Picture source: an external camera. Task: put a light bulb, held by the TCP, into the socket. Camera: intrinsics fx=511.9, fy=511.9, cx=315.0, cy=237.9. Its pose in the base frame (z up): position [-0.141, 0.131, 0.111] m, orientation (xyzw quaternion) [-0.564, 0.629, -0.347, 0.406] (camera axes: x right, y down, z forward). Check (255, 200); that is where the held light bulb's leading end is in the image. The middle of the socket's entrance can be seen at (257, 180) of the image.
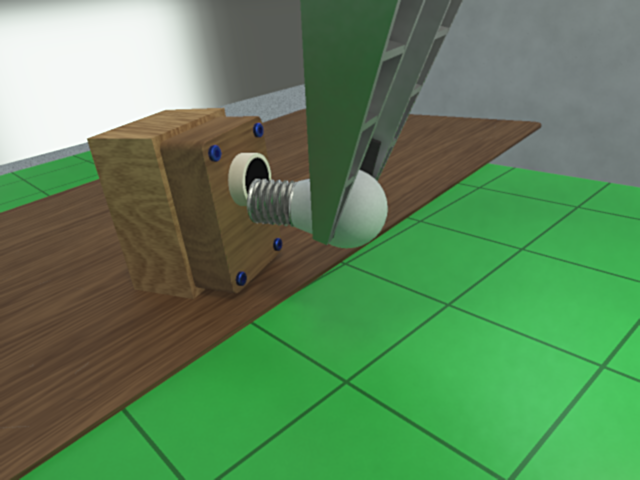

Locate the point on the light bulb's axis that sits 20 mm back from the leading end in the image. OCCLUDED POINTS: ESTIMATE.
(306, 205)
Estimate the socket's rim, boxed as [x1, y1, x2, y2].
[244, 157, 269, 203]
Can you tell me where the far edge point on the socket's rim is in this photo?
(269, 181)
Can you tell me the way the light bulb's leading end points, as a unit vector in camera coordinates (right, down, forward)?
[-0.96, -0.10, 0.27]
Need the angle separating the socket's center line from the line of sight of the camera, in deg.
58.0
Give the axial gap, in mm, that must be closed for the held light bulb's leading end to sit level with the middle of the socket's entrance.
8.9 mm
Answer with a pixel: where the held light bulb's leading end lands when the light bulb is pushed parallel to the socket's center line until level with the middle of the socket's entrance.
(235, 199)
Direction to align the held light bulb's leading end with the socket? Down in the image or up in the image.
Up
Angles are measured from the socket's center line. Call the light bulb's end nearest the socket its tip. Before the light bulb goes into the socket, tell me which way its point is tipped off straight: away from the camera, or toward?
Toward
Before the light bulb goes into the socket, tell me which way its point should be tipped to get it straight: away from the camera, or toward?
Away
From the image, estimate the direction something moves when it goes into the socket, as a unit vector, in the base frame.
[0.45, 0.89, 0.00]
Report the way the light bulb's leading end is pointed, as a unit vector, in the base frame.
[0.31, 0.95, 0.09]
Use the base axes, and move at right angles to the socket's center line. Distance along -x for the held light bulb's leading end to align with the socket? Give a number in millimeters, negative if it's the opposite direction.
-15.5
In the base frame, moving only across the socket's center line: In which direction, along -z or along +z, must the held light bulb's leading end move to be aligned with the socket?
+z
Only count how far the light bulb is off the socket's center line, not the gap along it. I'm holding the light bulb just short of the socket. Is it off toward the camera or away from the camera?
It's off toward the camera.
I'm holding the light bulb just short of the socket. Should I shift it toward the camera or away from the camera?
I should shift it away from the camera.
